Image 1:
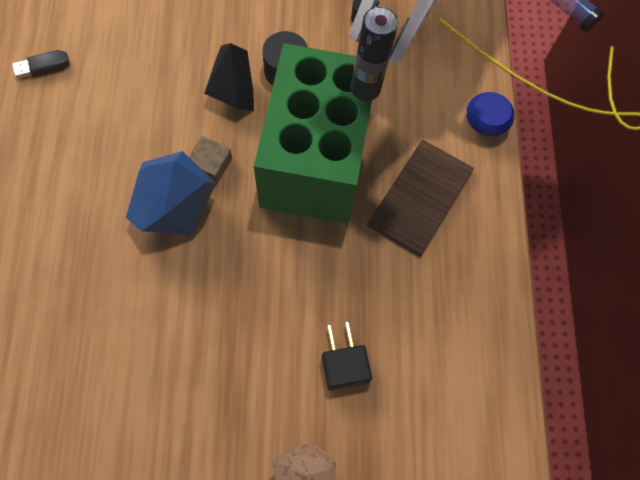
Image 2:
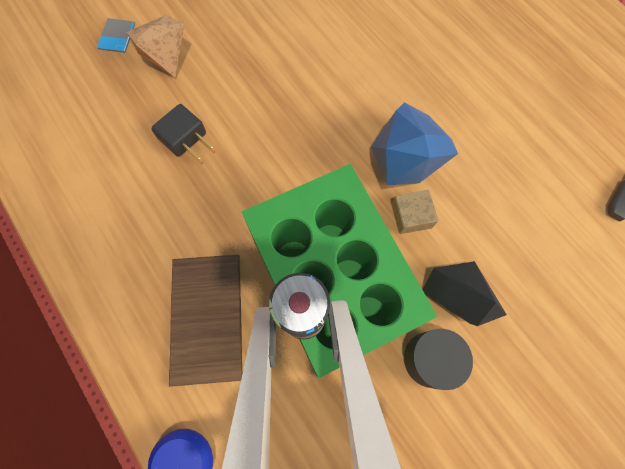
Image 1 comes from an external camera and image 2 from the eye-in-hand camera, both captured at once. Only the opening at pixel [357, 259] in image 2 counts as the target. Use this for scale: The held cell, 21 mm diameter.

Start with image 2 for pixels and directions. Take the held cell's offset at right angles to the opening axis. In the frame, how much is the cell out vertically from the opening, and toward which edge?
32.3 mm, toward the bottom edge

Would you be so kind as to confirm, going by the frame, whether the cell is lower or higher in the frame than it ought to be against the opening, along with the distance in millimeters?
Lower, 32.3 mm

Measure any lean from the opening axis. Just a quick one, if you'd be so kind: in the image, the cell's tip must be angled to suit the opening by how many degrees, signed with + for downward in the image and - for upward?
+2°

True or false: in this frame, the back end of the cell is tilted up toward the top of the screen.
False

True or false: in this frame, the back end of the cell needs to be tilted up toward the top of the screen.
True

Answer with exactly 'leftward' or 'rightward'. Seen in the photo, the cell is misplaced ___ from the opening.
leftward

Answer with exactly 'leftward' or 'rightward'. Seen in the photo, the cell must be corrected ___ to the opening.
rightward

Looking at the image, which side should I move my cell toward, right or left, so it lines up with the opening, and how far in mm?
Right, 28.6 mm
